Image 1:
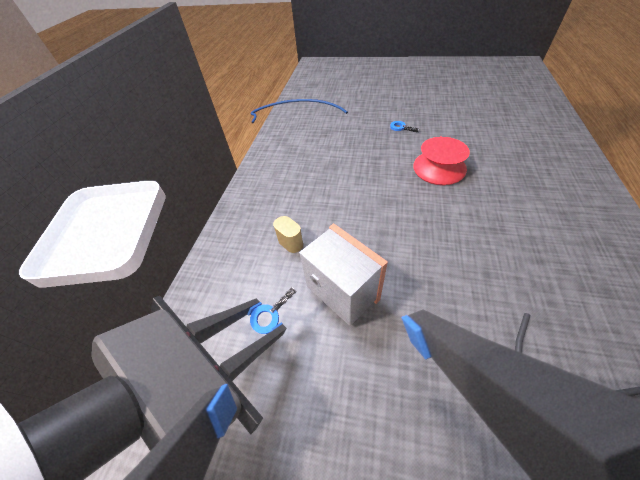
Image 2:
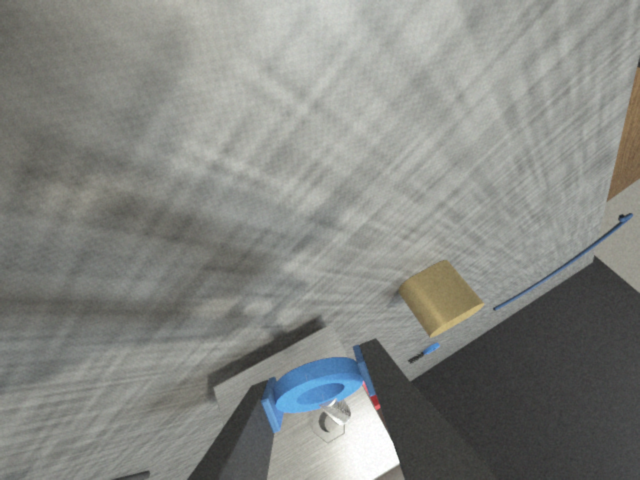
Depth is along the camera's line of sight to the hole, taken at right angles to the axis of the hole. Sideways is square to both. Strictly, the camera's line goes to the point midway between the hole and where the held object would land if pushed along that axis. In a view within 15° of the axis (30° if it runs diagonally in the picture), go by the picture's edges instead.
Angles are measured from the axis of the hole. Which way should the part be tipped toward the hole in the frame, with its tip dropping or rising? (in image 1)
dropping
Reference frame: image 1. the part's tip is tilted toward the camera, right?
yes
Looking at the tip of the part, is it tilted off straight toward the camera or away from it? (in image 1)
Toward
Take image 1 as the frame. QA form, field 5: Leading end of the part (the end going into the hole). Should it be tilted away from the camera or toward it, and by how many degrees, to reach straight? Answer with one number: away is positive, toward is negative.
8°
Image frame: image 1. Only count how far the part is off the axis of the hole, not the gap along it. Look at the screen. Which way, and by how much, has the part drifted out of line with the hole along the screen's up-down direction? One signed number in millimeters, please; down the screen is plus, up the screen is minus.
-8 mm
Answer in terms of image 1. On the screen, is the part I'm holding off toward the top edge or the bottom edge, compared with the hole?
top
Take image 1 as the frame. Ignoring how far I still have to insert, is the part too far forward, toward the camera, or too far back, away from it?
It's too far back.
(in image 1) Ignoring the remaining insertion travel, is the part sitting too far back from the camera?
Yes.
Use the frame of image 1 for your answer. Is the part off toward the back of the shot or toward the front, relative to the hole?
Toward the back
